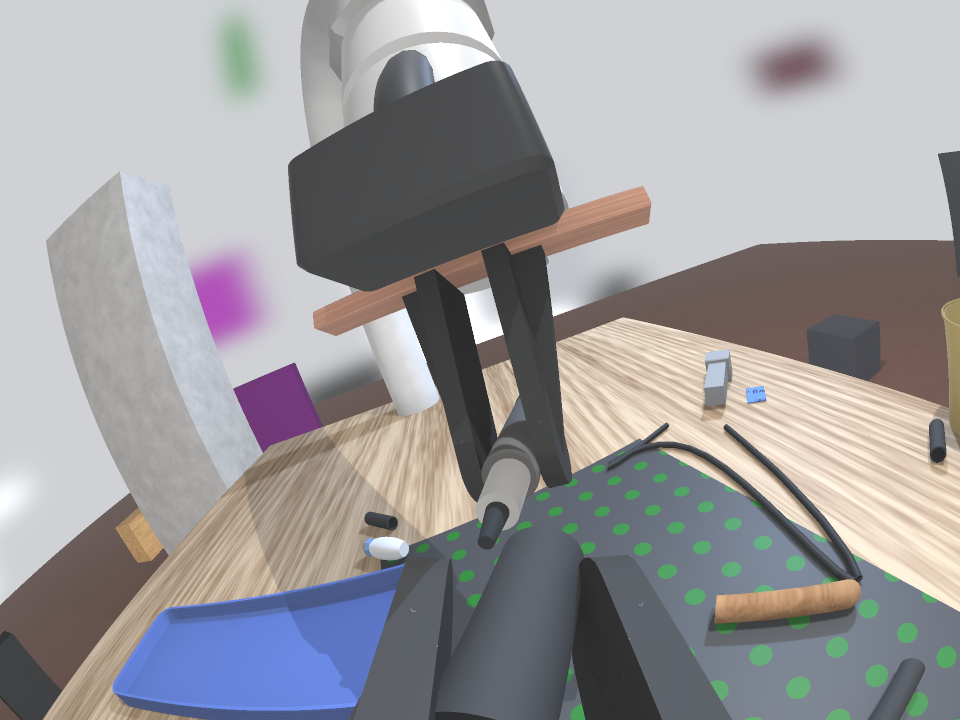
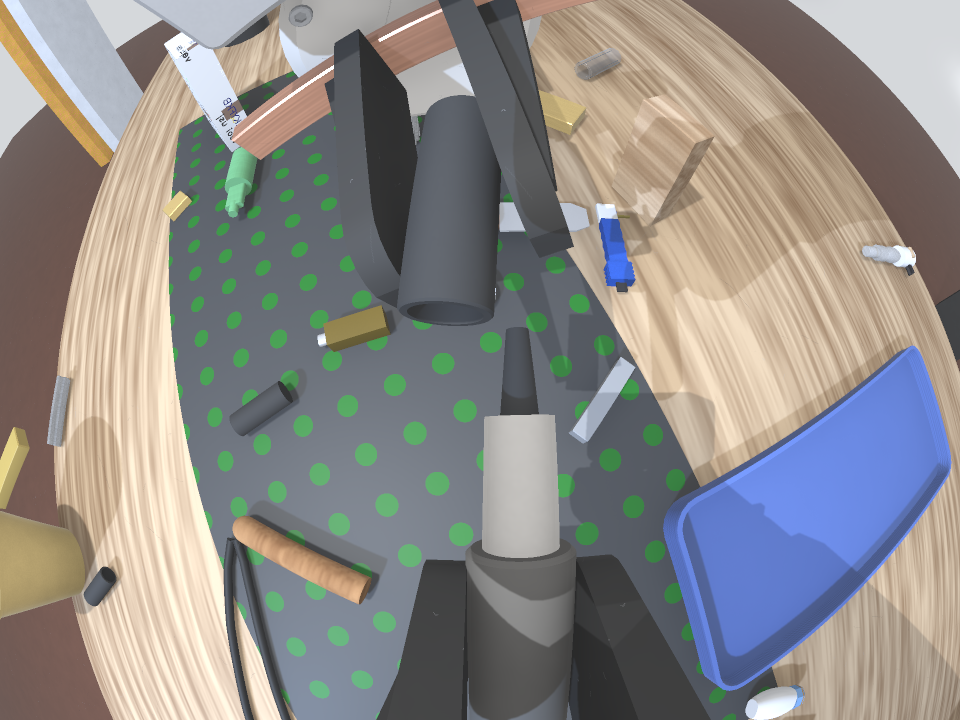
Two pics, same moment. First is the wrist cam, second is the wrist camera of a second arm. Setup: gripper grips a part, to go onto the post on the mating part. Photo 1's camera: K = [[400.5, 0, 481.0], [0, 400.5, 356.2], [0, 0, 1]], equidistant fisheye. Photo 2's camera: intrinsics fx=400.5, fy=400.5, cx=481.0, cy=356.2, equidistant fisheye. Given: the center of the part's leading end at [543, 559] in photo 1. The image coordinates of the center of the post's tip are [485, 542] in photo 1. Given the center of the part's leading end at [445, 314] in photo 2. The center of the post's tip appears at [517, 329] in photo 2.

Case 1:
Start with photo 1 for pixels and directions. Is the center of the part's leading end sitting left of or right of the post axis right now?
right
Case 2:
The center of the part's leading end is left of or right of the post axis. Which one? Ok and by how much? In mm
right, 8.8 mm
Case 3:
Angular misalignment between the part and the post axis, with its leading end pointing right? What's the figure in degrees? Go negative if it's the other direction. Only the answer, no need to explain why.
4
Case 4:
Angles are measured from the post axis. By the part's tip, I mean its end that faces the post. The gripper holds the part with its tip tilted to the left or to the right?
The tip is tilted to the right.
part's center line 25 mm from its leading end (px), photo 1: [499, 697]
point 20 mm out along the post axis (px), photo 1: [449, 635]
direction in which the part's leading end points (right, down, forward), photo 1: [0.28, -0.13, 0.95]
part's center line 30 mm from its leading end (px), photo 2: [463, 126]
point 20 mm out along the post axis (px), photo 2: [510, 183]
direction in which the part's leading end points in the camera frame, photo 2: [-0.06, 0.99, -0.16]
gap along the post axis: 2.7 mm
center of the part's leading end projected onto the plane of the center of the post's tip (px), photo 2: [445, 336]
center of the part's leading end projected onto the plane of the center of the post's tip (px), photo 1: [544, 548]
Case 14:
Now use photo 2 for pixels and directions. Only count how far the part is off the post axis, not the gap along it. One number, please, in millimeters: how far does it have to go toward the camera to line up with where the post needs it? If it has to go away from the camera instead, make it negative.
+2.8 mm
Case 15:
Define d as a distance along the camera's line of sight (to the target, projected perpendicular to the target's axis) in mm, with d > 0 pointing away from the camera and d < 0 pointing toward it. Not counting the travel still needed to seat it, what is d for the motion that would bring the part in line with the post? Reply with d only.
-2.8
